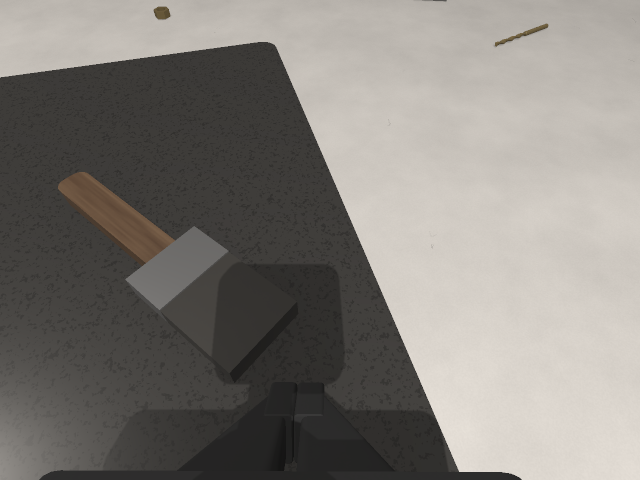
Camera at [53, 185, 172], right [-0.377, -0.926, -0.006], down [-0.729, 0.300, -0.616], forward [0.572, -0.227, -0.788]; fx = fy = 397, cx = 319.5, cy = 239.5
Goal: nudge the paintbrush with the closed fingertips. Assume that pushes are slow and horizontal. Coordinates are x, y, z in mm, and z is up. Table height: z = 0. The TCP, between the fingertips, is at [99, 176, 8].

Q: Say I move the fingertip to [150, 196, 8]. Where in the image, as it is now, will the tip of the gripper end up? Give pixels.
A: [219, 313]

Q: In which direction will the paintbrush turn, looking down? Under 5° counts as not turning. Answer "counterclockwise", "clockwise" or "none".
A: none
